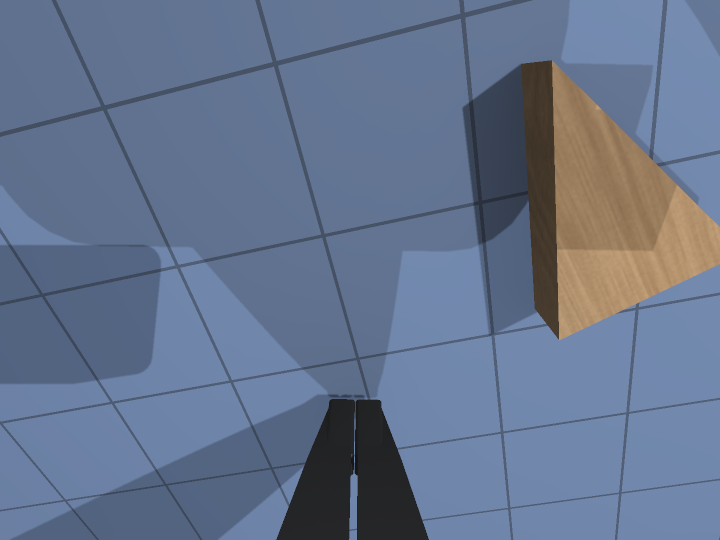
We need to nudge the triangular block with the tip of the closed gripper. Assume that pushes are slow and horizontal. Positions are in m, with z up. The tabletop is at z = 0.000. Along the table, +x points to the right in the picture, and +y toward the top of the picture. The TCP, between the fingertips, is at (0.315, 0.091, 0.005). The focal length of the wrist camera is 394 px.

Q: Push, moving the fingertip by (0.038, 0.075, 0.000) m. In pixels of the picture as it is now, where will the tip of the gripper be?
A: (563, 90)

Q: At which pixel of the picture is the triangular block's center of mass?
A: (601, 221)

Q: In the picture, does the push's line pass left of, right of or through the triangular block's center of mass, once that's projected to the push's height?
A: Left of it

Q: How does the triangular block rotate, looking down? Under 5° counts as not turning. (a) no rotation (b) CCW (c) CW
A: c
